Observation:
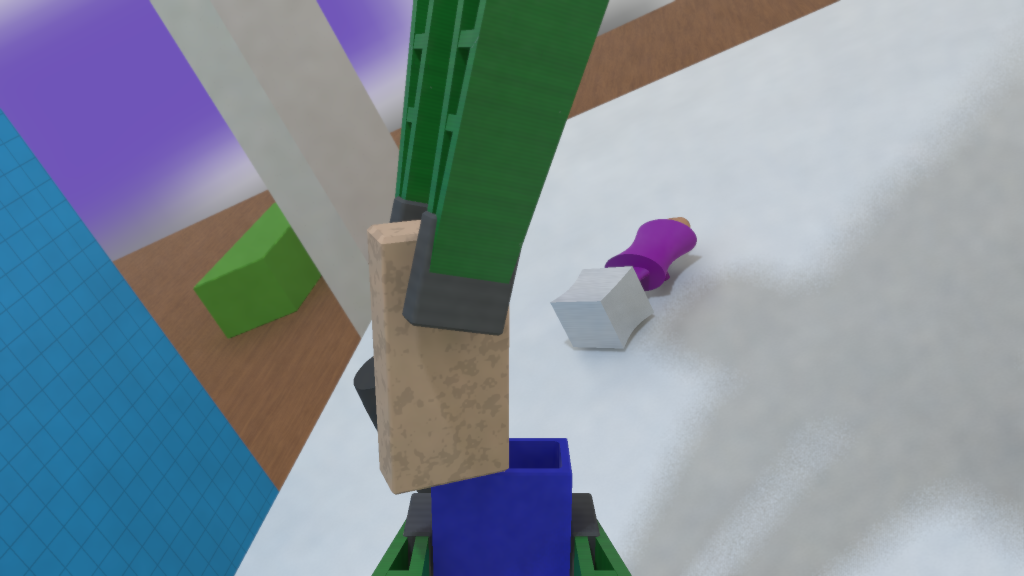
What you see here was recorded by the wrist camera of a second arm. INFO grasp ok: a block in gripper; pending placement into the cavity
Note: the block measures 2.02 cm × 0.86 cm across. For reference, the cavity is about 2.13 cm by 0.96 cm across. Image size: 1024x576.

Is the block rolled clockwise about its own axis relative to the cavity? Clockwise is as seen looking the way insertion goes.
no
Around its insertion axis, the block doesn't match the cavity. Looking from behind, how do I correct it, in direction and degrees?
Clockwise by 22°
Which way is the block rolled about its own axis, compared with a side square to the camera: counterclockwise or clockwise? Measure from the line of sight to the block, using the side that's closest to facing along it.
counterclockwise
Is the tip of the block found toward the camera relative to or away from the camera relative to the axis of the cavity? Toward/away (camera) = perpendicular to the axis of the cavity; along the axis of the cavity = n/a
toward
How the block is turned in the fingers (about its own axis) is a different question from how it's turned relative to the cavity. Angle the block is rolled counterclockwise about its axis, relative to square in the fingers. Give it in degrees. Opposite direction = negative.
0
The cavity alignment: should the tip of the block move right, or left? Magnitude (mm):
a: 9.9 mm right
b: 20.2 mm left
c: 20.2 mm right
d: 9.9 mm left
a
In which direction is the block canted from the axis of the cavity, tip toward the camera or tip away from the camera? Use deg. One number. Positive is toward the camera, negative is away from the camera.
0
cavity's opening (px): (501, 454)
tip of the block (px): (444, 472)
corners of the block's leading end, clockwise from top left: (383, 473), (488, 451), (504, 471), (395, 495)
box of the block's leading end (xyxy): [383, 451, 504, 495]
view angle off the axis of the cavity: 60°
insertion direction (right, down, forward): [0.00, 0.94, 0.34]
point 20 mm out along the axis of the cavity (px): (501, 352)
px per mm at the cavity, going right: 5.6
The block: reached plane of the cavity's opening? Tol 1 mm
no
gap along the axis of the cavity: 2.5 mm
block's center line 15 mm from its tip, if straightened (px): (442, 391)
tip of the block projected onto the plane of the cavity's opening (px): (444, 485)
